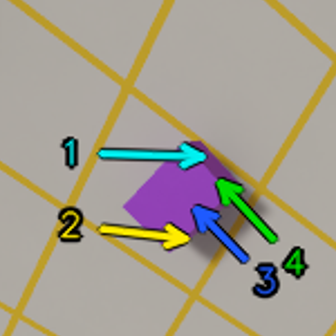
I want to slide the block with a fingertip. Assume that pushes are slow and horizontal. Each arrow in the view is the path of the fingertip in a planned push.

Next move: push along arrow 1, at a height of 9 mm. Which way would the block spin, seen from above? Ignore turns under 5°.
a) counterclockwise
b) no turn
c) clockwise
c
